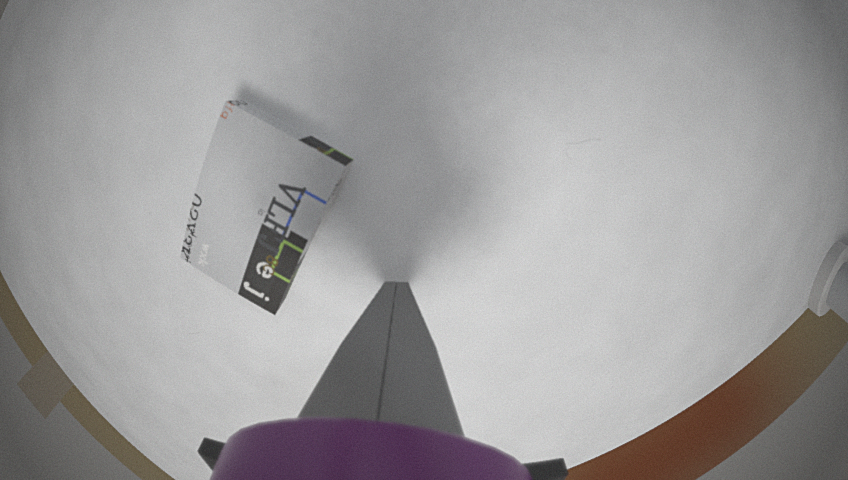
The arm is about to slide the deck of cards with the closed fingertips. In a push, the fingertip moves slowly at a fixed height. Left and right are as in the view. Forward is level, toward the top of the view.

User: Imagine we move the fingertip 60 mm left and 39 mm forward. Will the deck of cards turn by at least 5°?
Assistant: No.

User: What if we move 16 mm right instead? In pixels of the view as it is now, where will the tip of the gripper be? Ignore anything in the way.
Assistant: [428, 290]
